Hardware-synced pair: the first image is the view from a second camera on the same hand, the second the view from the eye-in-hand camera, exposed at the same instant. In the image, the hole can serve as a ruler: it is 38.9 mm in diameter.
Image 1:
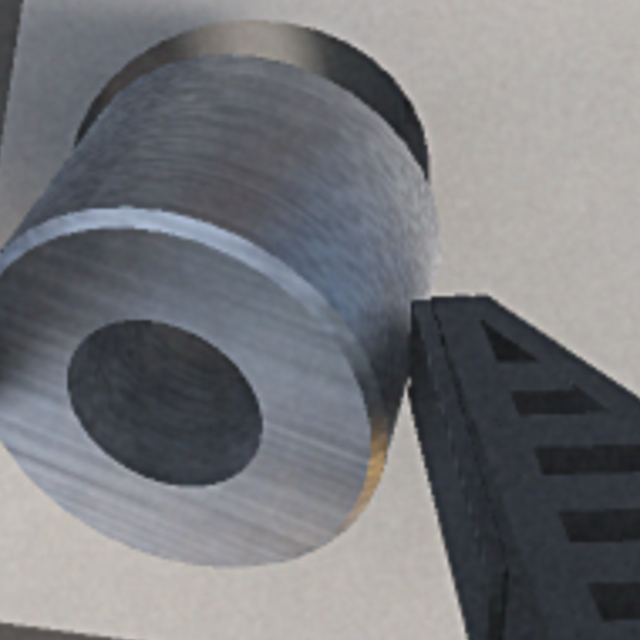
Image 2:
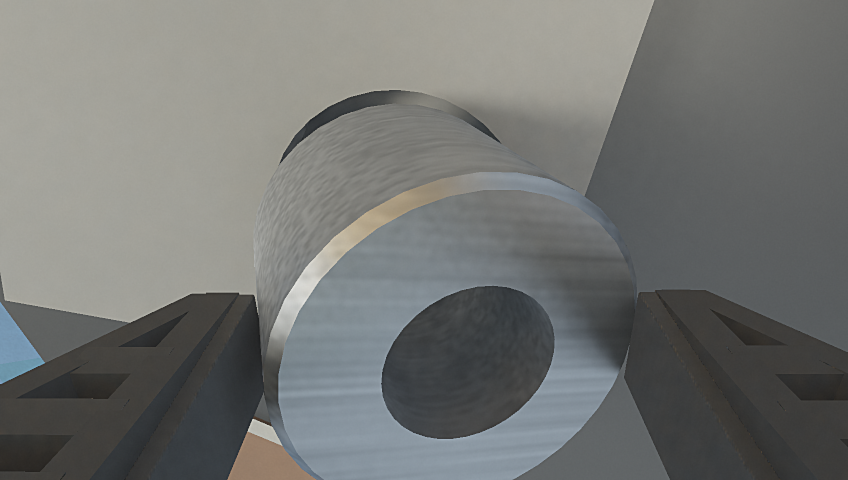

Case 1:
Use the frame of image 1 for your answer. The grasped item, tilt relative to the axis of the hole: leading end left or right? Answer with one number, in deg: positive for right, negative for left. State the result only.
+19
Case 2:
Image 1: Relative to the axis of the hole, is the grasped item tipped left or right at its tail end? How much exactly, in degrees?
left, 19°
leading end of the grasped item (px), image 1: [252, 220]
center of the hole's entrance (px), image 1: [248, 181]
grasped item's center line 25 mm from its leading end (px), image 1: [178, 372]
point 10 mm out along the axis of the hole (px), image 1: [255, 234]
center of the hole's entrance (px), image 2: [396, 217]
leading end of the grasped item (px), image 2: [393, 239]
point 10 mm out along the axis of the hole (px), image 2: [391, 246]
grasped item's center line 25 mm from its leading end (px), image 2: [454, 339]
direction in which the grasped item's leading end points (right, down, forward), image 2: [-0.29, -0.41, 0.86]
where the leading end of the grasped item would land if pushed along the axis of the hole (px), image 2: [397, 217]
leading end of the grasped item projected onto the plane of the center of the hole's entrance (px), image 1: [247, 181]
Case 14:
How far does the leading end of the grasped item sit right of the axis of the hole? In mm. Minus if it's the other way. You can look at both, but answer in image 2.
0
